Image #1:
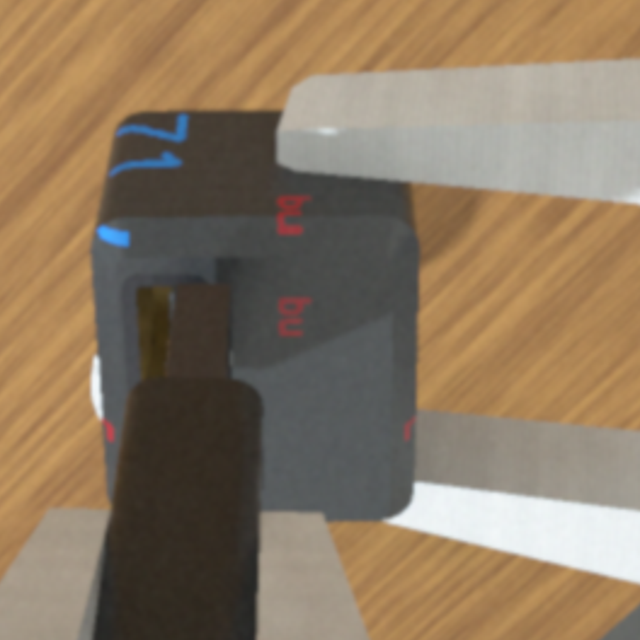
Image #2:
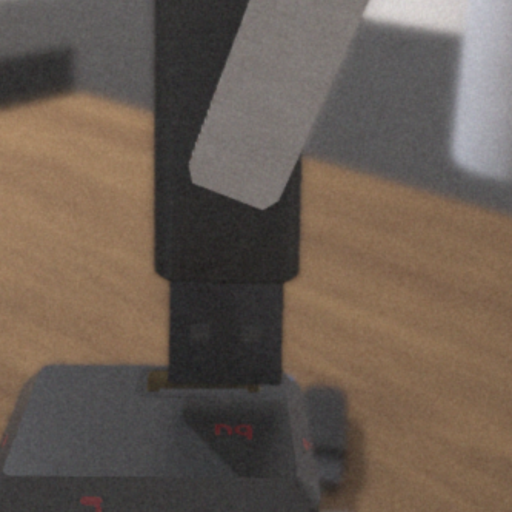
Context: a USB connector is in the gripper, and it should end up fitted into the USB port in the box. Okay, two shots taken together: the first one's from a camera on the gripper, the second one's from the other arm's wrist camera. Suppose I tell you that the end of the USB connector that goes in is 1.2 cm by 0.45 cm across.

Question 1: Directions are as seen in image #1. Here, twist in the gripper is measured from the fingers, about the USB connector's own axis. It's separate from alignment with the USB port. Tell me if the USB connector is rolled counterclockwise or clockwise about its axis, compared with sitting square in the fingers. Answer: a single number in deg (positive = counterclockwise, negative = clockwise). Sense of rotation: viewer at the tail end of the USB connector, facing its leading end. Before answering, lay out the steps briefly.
Across its leading end, its midline runs from (175, 344) to (232, 345)
Square in the fingers, that would run from (175, 344) to (232, 345)
So it's rolled about 0°
So: 0

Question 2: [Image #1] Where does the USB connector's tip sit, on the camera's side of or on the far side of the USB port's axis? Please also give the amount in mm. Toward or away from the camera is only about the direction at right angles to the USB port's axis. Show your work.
Image #1: leading end at (204, 344), USB port at (168, 348)
Image #2: leading end at (225, 374), USB port at (203, 381)
Let g be the gap along the axis, d the offset away from image #1's camera, and s the offset to the right in image #1
s ≈ 2.8 mm
In image #1 it looks -0.6 mm out along the axis: 0.64 g + 0.77 d - 0.01 s = -0.6
In image #2 it looks 0.7 mm out along the axis: 0.89 g + 0.05 d - 0.45 s = 0.7
Solving: g = 2.4 mm, d = -2.7 mm
So: 2.7 mm to the camera's side

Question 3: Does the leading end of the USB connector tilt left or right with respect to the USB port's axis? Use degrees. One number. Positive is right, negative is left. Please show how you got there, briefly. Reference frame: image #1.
Leading end at (204, 344)
20 mm back along its center line: (188, 544)
If it were straight, that would be at (188, 544)
The difference has a component of 0.0 px left
At about 14.95 px/mm, that's 0.0 / 14.95 = 0.0 mm
Its tail end leans asin(0.0 / 20) = 0° that way
So: 0

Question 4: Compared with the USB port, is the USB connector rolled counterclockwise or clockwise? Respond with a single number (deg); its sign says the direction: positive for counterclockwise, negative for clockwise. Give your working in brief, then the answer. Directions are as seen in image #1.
Across its leading end, its midline runs from (175, 344) to (232, 345)
Matched to the USB port, that would run from (175, 344) to (232, 344)
So it's rolled about 2° clockwise
So: -2
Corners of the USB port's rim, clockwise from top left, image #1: (135, 286), (196, 285), (201, 409), (142, 409)
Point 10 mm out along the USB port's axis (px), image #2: (204, 294)
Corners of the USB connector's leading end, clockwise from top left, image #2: (170, 363), (280, 366), (282, 386), (167, 383)
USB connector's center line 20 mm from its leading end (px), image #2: (227, 193)
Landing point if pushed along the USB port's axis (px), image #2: (225, 395)
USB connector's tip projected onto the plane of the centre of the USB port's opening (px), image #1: (205, 325)
